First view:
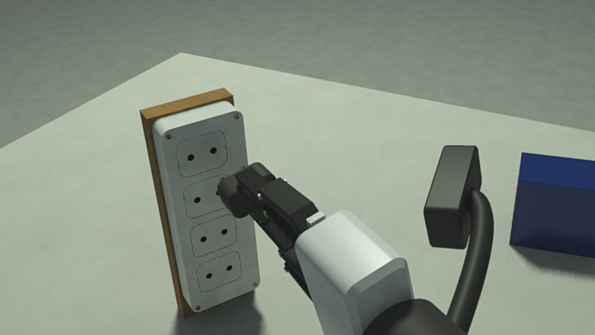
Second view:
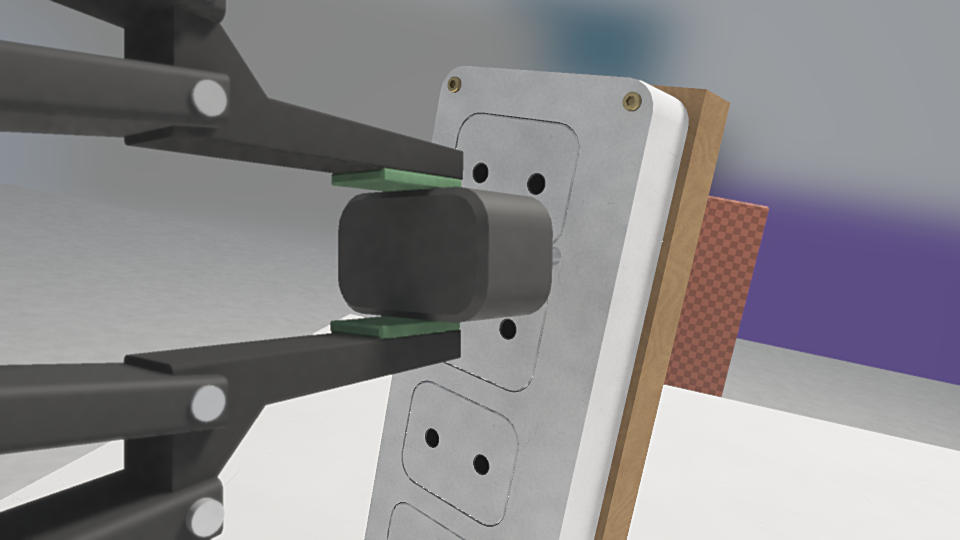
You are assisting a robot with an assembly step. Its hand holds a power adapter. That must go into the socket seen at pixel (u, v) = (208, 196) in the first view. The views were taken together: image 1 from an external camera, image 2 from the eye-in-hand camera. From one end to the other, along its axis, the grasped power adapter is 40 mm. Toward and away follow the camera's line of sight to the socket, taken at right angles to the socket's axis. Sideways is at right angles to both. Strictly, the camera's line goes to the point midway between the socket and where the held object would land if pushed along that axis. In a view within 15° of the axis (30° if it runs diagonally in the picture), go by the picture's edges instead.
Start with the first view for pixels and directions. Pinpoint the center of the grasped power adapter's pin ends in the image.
(232, 173)
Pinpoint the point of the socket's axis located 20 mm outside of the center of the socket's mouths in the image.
(218, 208)
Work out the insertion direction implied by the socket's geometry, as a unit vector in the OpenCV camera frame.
[-0.49, -0.43, 0.76]
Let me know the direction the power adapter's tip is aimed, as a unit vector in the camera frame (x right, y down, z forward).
[-0.49, -0.43, 0.76]
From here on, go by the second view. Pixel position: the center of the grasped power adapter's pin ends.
(520, 255)
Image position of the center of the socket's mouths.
(480, 319)
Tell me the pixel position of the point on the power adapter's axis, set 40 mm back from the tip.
(401, 254)
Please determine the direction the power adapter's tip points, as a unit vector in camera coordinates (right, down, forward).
[0.62, -0.01, 0.78]
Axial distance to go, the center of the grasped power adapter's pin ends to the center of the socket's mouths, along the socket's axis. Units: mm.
13.4 mm
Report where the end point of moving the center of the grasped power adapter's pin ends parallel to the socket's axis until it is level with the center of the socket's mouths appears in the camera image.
(550, 256)
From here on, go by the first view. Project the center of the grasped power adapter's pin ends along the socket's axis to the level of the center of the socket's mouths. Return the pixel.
(225, 166)
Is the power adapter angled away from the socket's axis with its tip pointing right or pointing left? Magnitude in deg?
0 degrees
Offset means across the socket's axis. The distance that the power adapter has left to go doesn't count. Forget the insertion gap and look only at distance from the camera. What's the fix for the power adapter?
Move it away from the camera.
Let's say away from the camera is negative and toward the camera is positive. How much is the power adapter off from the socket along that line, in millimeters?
+10.8 mm
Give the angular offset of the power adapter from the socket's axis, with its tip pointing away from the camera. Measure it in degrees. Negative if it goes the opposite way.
0
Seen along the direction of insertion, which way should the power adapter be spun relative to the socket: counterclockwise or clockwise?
It should be spun clockwise.
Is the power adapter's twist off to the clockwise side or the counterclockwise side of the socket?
counterclockwise
